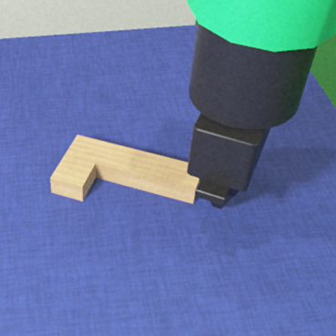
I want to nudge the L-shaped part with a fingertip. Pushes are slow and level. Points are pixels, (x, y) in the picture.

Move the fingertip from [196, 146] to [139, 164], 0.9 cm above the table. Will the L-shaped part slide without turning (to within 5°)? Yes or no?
No
